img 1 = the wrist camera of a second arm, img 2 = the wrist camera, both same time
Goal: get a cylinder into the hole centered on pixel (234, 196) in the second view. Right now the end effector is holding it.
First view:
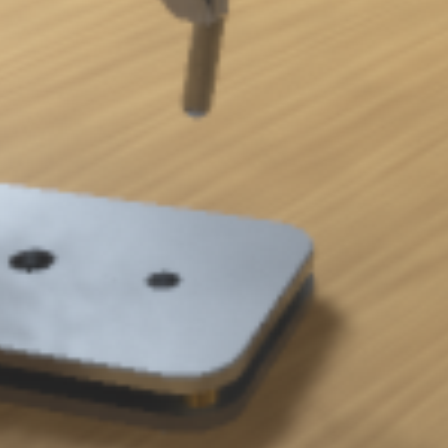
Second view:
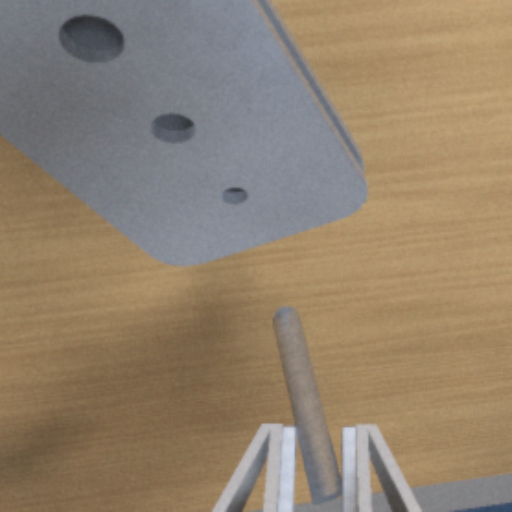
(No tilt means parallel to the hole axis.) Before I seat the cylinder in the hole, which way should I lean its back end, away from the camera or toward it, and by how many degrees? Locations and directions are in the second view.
Toward the camera, by 3 degrees.
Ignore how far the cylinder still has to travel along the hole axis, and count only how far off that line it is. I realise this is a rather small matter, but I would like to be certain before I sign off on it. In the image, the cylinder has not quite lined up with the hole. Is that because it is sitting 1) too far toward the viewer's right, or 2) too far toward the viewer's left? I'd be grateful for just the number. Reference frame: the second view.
1
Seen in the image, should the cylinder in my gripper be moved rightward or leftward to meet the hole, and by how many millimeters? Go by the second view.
Leftward, 8.3 mm
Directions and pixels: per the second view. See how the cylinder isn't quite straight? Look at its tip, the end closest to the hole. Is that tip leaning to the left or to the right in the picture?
Left
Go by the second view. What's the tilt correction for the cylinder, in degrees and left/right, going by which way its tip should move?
11° right
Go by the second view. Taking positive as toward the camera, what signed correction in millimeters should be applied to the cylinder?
-0.9 mm
